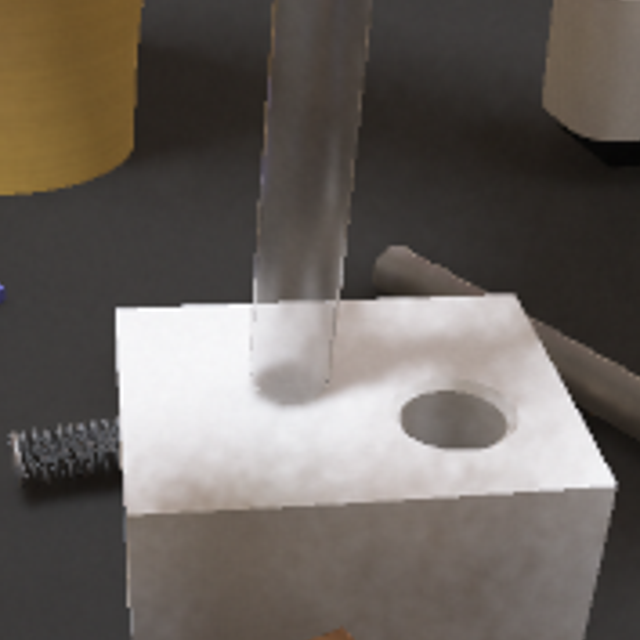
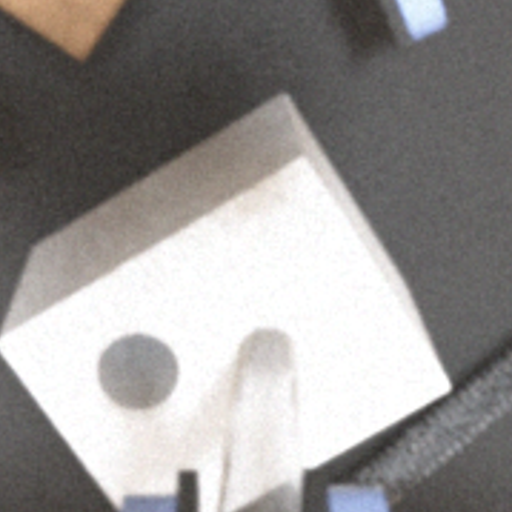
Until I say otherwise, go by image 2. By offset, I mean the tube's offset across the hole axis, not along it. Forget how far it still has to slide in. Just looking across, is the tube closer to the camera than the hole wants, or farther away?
closer
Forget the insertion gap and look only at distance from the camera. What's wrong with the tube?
Too close to the camera.
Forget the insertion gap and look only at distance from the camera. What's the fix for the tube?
Move it away from the camera.
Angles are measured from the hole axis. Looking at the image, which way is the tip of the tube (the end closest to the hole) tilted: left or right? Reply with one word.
right
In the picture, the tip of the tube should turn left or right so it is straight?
left
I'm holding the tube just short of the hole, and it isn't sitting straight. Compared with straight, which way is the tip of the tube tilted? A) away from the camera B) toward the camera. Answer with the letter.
A
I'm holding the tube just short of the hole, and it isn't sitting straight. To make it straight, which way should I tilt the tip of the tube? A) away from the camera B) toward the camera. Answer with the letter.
B
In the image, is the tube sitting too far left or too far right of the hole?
Right
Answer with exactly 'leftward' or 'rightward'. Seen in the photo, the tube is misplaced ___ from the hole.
rightward
